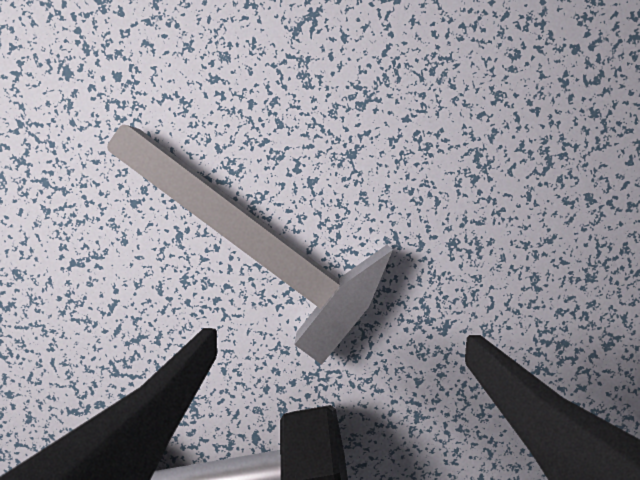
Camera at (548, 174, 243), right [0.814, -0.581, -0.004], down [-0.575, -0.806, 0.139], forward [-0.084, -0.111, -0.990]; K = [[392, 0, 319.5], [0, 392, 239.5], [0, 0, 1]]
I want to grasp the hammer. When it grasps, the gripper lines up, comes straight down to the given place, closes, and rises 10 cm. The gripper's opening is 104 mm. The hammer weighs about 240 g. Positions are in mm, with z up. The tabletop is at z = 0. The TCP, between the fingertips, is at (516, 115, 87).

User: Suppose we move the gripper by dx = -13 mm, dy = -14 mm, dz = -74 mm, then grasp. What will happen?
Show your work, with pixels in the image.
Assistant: Open fingertips: (246, 323) and (416, 328)
Their height above the table: 12 mm
Way in: clear.
The fingers overlap it by 8 mm from their tips.
Width at the pads: 33 mm
Once gripped, the pads press on it head-on.
Weight: about 240 g
Center of mass: (327, 298), 17 mm horizontally from the middle of where it's gripped
The pads can hold that.
Answer: It's held firmly, and lifts cleanly.

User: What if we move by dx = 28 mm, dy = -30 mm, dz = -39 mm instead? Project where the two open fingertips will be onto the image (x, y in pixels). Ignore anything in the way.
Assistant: (314, 327) and (515, 332)

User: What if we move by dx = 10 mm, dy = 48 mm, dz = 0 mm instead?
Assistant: (163, 236) and (421, 243)
